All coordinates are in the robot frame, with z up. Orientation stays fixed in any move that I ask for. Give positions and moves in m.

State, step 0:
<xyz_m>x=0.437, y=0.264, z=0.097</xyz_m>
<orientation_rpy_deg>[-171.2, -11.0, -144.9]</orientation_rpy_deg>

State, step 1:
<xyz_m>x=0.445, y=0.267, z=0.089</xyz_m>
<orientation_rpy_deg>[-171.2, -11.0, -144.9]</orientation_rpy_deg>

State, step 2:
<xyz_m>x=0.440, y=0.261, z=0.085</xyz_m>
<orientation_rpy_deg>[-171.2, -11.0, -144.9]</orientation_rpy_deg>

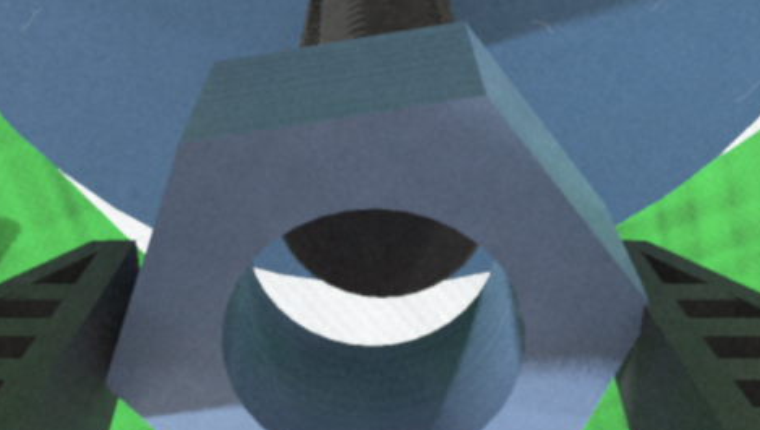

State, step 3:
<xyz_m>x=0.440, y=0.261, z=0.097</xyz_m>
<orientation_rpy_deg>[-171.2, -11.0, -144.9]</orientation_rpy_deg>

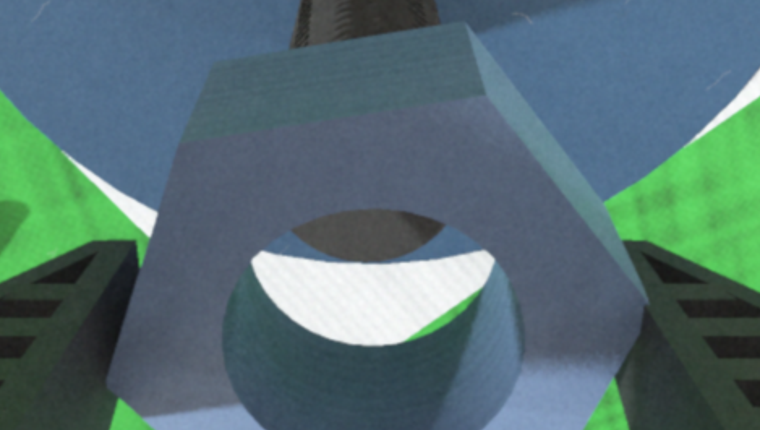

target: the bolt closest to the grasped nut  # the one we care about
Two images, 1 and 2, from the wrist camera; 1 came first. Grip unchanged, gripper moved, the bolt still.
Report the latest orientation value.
[-171.2, -11.0, -144.9]
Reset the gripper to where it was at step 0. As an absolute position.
x=0.437, y=0.264, z=0.097
